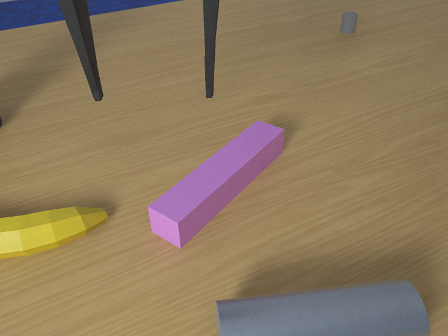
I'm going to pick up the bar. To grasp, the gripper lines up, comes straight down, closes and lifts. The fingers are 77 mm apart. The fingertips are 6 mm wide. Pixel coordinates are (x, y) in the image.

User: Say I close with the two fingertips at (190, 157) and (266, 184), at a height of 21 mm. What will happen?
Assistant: It's held firmly, and lifts cleanly.
